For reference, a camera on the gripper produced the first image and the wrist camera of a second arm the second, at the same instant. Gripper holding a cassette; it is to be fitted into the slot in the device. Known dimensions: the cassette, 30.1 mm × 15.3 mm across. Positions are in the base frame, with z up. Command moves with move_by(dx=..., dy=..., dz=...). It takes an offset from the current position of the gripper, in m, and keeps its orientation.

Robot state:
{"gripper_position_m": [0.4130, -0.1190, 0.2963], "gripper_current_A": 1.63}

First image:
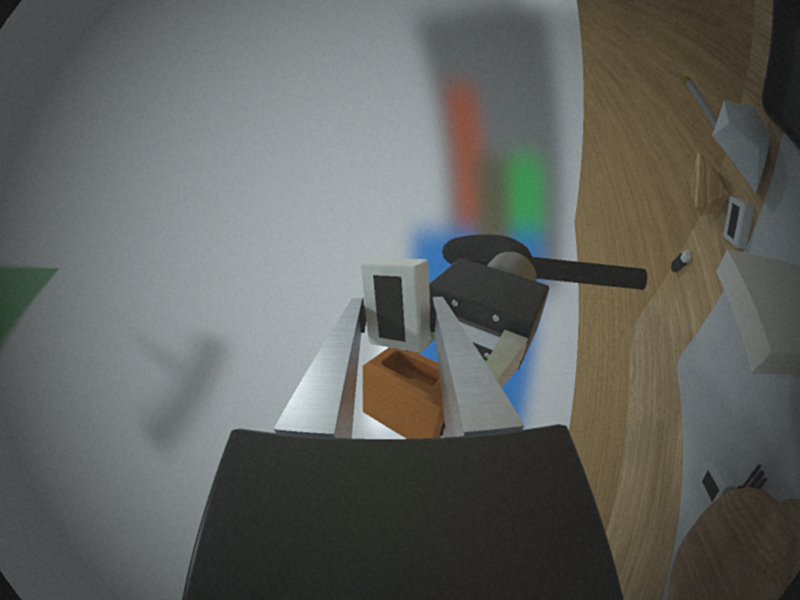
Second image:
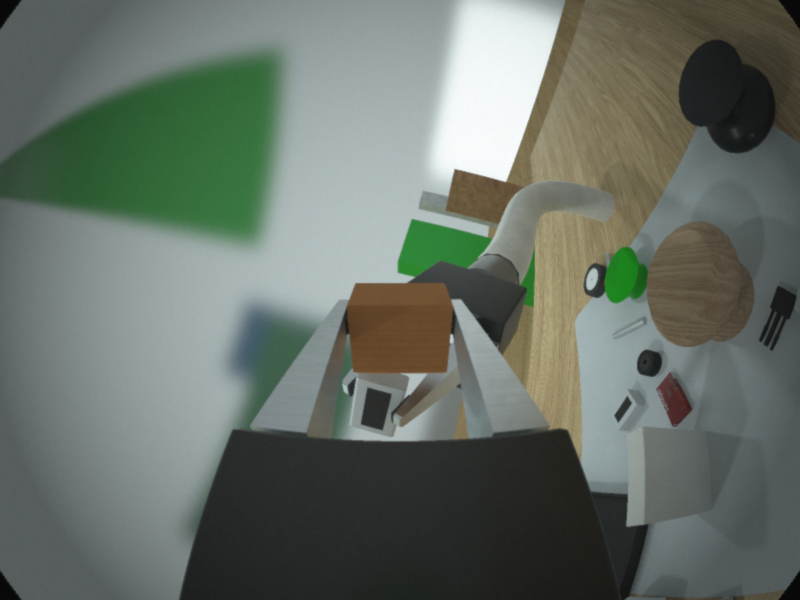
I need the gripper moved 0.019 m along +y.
move_by(dx=0.0000, dy=0.0190, dz=0.0000)
